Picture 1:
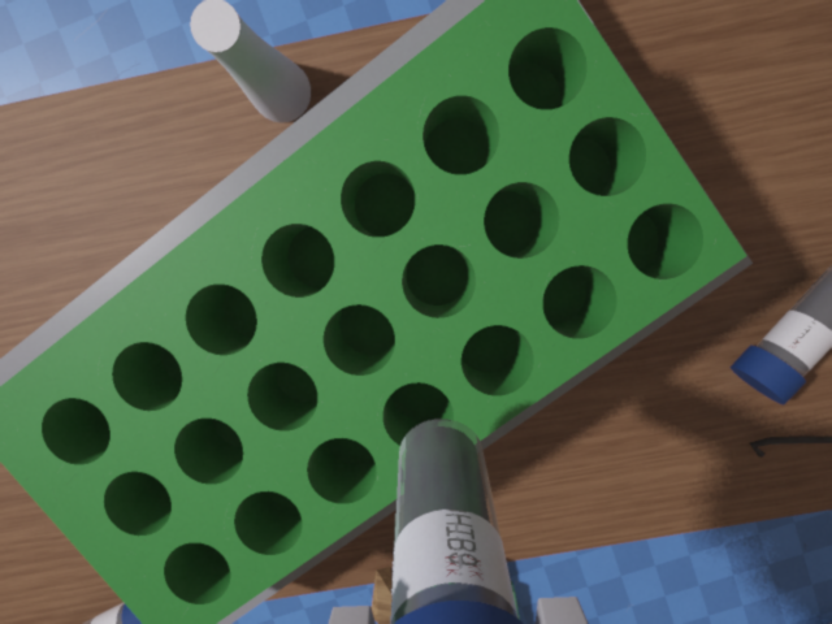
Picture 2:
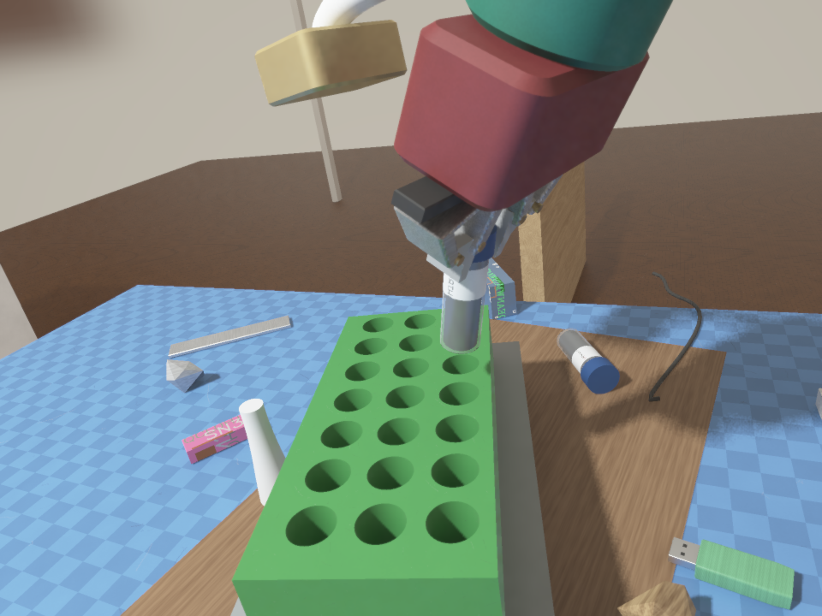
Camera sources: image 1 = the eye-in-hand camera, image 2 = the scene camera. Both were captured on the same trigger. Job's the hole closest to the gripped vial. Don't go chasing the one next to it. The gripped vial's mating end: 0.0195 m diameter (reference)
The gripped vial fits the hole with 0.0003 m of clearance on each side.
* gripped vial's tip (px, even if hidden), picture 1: [440, 453]
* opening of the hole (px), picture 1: [418, 417]
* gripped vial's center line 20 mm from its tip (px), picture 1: [445, 512]
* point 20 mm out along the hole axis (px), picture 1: [416, 444]
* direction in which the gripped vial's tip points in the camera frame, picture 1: [0.00, -0.34, 0.94]
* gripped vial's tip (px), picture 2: [459, 343]
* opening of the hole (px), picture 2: [459, 393]
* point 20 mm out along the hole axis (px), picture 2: [454, 359]
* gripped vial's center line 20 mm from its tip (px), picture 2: [462, 308]
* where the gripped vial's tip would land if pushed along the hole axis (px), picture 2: [465, 387]
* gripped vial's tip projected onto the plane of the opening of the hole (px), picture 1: [438, 415]

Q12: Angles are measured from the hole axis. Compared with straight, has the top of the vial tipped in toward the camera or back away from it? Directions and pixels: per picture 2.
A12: It has tipped 7.0 degrees in toward the camera.

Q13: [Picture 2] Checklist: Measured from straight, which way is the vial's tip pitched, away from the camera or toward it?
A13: The tip is pitched 7.0° away from the camera.

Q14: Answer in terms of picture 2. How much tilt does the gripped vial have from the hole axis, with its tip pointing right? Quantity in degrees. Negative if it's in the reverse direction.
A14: -9.6

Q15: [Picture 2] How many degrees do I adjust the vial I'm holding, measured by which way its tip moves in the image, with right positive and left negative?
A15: 9.6°

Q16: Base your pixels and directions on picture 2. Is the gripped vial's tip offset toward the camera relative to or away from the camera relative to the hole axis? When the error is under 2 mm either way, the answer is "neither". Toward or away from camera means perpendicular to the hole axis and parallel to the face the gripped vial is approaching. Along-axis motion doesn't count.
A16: away

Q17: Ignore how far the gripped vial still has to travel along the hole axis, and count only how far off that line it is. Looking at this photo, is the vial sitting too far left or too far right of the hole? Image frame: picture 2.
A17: It's sitting too far right.

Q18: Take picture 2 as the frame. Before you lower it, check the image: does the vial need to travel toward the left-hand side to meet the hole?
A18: Yes

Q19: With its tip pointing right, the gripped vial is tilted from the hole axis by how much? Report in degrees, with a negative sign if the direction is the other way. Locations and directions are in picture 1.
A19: -1.3

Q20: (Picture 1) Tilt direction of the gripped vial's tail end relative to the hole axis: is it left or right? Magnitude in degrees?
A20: right, 1.3 degrees
